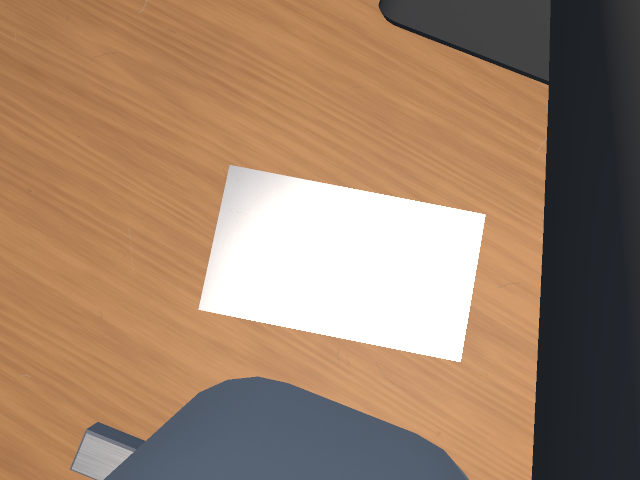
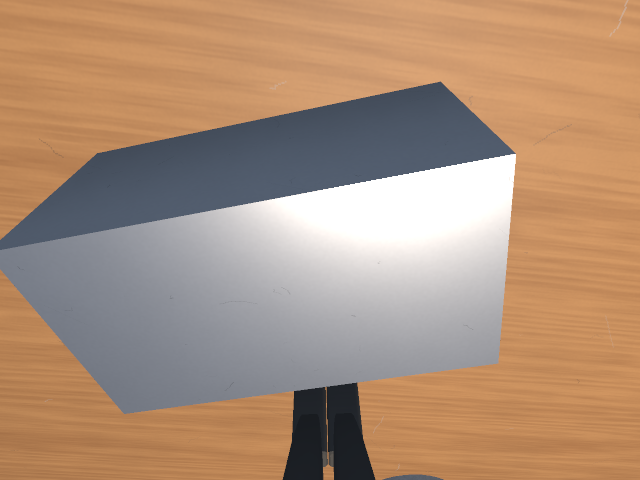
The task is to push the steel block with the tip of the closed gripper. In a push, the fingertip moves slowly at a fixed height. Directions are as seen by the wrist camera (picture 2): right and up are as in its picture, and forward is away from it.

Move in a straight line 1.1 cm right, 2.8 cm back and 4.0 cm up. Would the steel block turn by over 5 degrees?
Yes.
